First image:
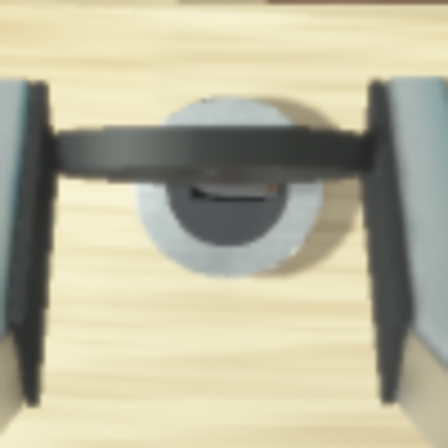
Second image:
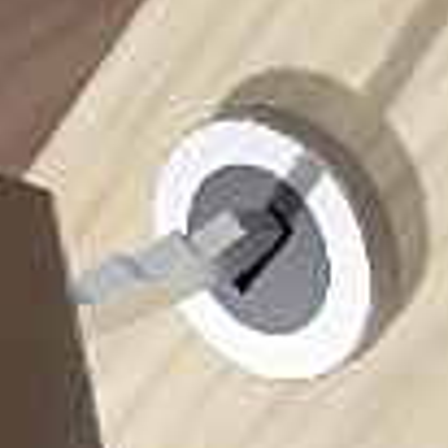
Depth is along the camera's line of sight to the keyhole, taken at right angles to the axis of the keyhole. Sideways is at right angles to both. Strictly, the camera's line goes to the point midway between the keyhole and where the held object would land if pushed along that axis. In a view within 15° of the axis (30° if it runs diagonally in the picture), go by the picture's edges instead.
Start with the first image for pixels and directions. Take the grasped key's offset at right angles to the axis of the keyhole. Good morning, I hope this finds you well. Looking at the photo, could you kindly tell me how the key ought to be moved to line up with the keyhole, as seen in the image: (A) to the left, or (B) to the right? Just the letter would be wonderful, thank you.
A
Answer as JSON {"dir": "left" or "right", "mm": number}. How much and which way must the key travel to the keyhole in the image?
{"dir": "left", "mm": 2.6}
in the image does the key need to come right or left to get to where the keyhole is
left
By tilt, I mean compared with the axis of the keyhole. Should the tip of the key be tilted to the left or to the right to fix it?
The tip should be tilted to the left.
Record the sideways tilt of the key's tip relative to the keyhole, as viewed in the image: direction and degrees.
Right, 4°
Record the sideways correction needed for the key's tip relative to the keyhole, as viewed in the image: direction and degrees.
Left, 4°
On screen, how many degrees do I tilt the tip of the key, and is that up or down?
4°, up
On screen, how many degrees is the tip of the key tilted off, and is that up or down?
4°, down
